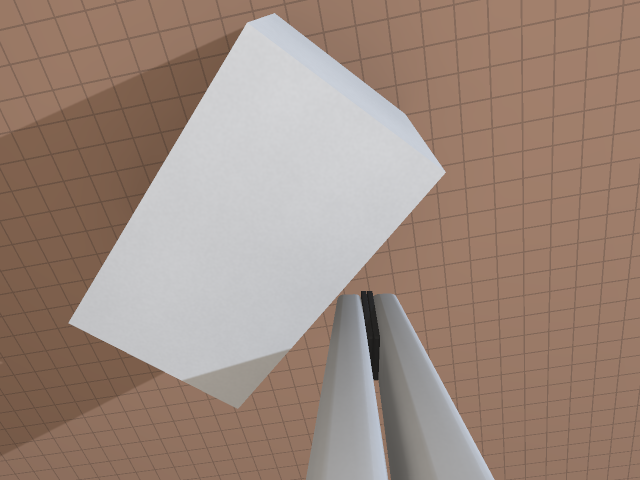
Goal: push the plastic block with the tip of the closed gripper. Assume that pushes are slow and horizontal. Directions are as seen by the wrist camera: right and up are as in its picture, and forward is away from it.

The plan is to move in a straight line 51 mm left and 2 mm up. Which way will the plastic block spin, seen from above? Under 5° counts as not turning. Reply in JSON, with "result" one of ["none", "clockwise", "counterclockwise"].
{"result": "clockwise"}

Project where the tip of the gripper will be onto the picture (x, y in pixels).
[175, 305]

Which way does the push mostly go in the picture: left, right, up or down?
left

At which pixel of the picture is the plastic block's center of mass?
[256, 206]

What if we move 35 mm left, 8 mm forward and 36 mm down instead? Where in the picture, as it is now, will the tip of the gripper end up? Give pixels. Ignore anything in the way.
[241, 434]

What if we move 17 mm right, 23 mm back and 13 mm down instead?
[453, 383]

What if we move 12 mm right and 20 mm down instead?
[411, 384]

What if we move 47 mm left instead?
[190, 310]

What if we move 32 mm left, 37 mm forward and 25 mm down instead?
[264, 367]

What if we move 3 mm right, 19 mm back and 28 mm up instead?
[389, 201]

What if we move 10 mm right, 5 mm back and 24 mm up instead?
[407, 218]
